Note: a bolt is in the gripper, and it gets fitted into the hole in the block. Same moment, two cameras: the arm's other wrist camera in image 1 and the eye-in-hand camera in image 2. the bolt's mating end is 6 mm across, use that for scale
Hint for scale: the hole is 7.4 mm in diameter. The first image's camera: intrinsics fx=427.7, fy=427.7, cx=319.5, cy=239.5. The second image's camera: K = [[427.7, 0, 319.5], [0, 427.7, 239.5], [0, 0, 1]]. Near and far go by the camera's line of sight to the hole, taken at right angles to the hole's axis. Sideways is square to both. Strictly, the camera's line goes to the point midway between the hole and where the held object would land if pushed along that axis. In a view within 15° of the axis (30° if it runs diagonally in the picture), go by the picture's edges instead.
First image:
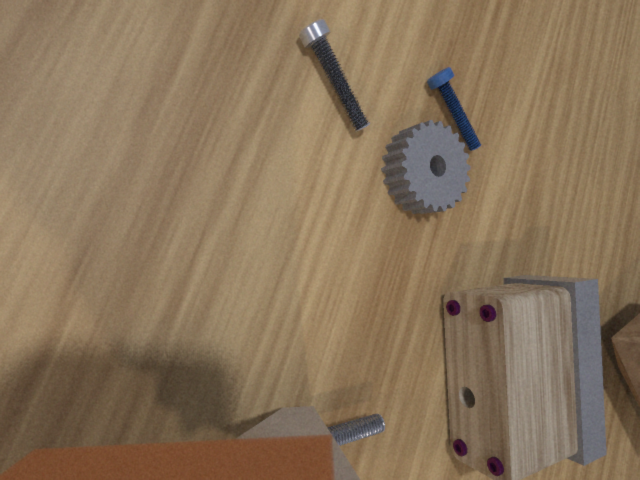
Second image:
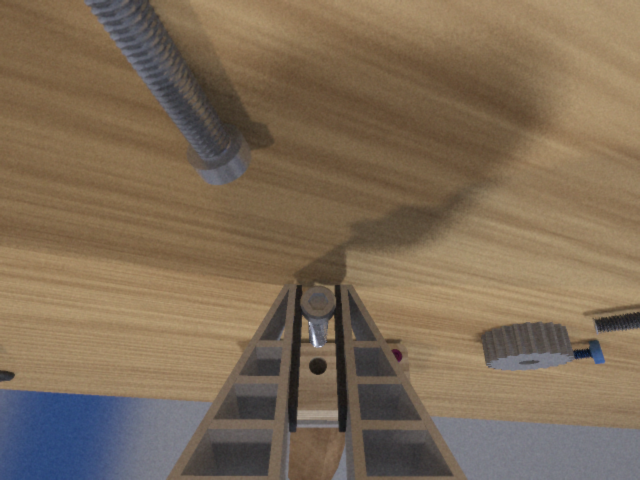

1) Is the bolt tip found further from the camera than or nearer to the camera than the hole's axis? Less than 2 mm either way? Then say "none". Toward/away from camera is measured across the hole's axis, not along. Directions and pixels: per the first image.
none
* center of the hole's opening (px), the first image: (466, 397)
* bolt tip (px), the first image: (379, 422)
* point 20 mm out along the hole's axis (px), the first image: (423, 410)
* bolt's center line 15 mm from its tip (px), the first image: (339, 434)
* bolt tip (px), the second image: (318, 338)
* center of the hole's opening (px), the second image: (317, 365)
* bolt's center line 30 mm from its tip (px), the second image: (318, 307)
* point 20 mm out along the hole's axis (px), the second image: (318, 353)
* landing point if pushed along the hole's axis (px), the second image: (317, 363)
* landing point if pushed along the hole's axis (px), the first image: (465, 396)
